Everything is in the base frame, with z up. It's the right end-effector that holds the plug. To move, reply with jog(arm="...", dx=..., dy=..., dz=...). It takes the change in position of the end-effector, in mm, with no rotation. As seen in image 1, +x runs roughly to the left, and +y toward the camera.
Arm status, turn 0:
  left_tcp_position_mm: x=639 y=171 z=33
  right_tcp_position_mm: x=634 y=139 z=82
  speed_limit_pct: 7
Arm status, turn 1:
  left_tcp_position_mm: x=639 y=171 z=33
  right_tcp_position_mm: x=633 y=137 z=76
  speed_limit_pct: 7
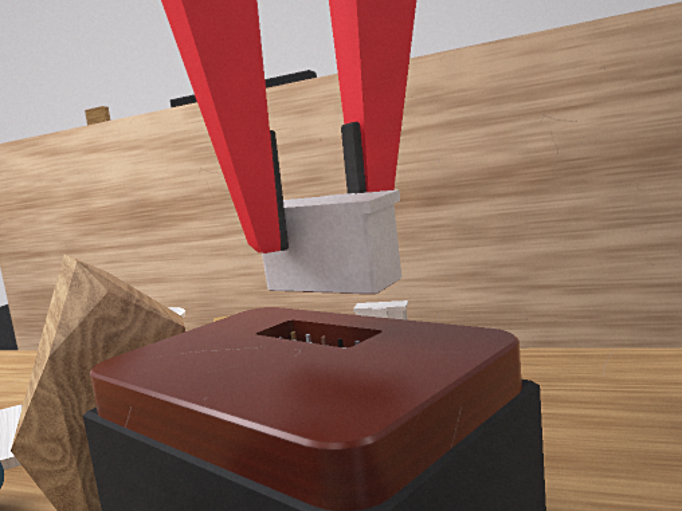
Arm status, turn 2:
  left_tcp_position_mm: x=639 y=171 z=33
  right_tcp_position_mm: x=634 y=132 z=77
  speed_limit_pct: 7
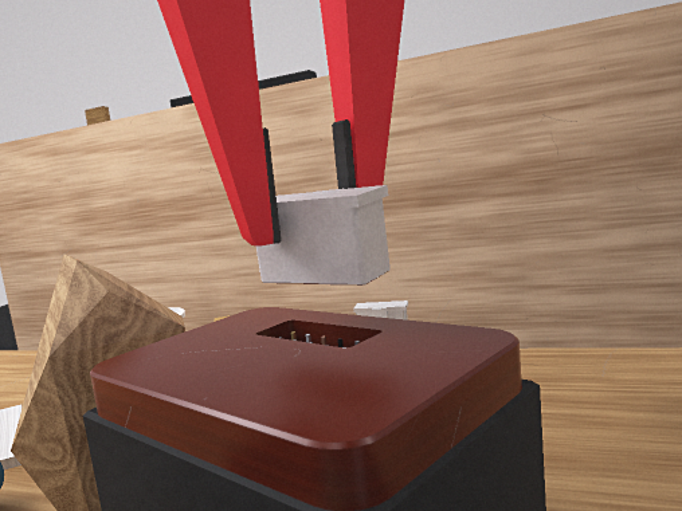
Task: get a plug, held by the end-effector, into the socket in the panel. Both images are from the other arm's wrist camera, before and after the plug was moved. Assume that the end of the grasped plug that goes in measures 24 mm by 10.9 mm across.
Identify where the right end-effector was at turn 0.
x=634 y=139 z=82
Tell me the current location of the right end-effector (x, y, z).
x=634 y=132 z=77
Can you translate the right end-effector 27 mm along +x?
jog(arm="right", dx=27, dy=0, dz=0)
